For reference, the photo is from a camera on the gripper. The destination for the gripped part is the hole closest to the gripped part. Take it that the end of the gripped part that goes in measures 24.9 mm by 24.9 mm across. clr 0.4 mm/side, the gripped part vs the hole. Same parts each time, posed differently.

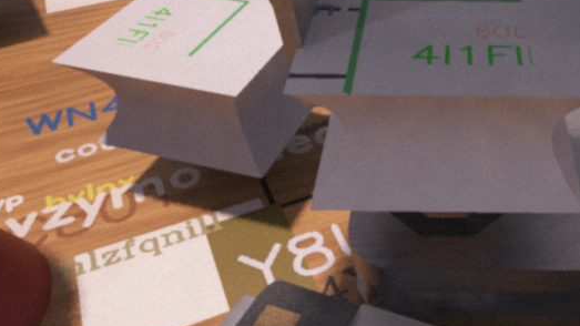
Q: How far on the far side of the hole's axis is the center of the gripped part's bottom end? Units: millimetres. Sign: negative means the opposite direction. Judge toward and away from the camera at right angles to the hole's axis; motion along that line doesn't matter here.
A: 0.1

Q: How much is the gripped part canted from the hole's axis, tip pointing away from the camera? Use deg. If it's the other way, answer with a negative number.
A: -0.1

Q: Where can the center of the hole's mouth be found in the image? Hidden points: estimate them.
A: (447, 192)

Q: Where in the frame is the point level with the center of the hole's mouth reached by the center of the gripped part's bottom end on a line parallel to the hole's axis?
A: (447, 192)

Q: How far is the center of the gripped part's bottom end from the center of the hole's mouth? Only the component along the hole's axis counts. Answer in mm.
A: 2.0 mm

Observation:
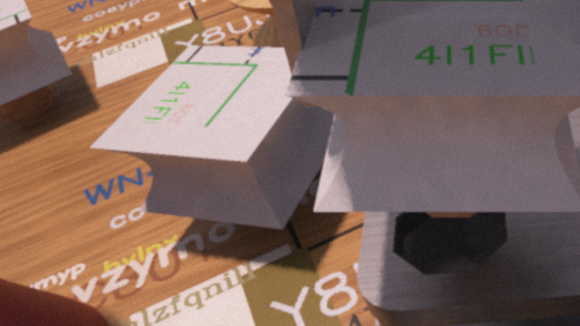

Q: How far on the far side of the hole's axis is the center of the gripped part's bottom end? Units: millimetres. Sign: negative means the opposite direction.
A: 1.9

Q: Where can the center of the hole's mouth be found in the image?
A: (449, 228)

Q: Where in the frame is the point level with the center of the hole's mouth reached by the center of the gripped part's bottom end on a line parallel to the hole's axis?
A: (458, 220)

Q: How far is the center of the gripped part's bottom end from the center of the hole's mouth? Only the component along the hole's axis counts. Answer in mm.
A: 11.6 mm

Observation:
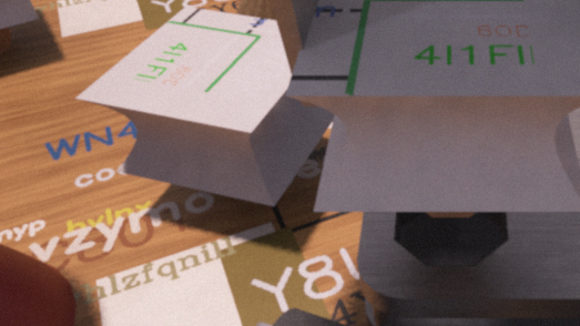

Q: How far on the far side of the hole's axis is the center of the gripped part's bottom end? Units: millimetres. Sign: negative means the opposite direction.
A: 0.0

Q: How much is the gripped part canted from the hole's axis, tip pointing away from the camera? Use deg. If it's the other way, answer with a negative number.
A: 0.0

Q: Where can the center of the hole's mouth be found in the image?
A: (451, 222)

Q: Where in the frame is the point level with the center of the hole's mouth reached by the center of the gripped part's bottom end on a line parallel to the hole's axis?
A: (451, 222)

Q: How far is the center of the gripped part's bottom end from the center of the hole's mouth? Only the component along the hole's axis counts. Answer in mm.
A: 12.1 mm

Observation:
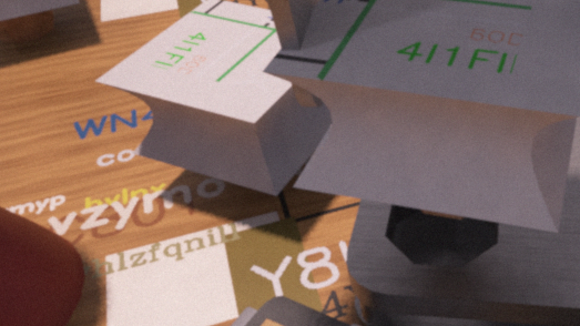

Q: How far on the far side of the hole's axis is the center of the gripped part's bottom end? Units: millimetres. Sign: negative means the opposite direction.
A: -1.0

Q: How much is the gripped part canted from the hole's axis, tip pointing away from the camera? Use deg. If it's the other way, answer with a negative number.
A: 0.0

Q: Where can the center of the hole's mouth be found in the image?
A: (443, 222)

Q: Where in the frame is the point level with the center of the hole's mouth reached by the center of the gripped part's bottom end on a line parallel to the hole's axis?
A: (452, 225)

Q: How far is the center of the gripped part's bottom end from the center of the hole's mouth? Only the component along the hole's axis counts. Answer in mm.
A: 13.2 mm

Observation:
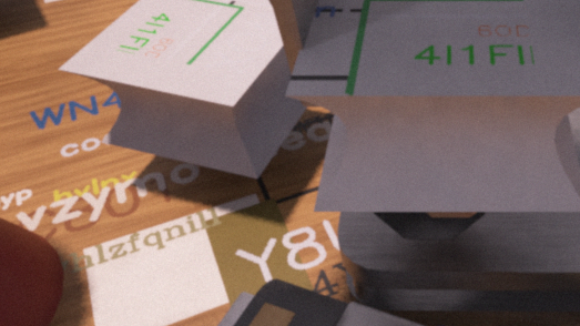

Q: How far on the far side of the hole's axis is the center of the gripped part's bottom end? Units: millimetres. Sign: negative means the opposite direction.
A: -6.8

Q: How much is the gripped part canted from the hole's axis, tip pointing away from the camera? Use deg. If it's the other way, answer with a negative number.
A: -3.0

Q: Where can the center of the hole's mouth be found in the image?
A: (429, 196)

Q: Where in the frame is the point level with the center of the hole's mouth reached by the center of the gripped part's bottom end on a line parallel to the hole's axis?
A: (450, 217)

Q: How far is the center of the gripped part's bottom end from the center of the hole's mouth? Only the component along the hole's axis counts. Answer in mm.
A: 11.0 mm
